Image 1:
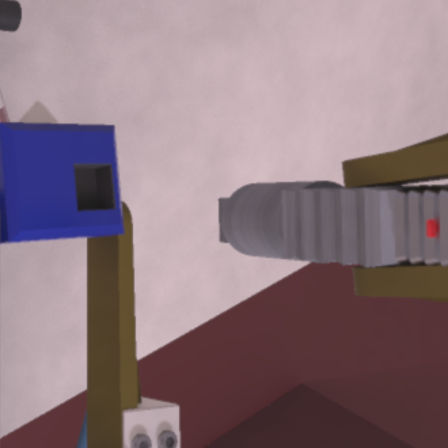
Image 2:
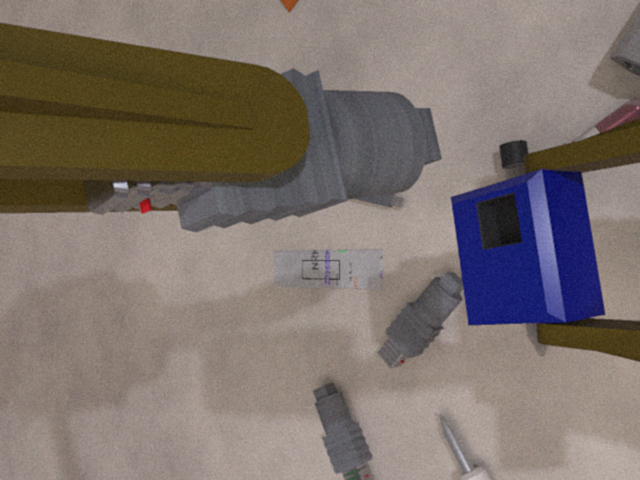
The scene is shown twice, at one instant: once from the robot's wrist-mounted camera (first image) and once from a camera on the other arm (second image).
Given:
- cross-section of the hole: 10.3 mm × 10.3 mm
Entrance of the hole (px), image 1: (95, 187)
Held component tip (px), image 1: (235, 219)
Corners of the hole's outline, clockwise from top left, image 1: (74, 165), (111, 164), (114, 208), (78, 210)
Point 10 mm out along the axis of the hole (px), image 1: (121, 181)
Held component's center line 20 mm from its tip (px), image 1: (305, 221)
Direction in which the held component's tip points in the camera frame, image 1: [-0.44, -0.02, 0.90]
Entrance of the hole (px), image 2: (498, 221)
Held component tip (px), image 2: (417, 141)
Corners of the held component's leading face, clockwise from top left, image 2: (395, 125), (430, 109), (441, 158), (405, 171)
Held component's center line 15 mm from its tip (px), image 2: (355, 144)
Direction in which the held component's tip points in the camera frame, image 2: [0.77, -0.14, 0.62]
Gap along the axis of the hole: 30.3 mm
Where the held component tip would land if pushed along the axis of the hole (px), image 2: (529, 150)
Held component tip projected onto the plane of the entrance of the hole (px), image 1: (143, 229)
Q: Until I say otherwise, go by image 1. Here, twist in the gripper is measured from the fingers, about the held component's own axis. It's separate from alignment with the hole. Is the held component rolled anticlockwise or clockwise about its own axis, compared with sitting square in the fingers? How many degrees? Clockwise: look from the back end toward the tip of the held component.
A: 0 deg
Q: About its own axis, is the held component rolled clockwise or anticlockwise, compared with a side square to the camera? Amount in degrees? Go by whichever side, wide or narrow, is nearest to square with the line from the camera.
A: Anticlockwise, 4 deg
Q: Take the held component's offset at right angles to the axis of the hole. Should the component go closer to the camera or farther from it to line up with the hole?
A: Closer
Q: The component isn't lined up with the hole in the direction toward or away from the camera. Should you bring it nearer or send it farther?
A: Nearer
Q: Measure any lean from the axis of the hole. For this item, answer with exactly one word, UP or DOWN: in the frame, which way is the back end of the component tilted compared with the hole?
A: DOWN
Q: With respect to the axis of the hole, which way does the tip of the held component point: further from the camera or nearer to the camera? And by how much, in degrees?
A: Further, 8 deg
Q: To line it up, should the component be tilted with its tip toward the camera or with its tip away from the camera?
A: Tilt it 8° with its tip toward the camera.
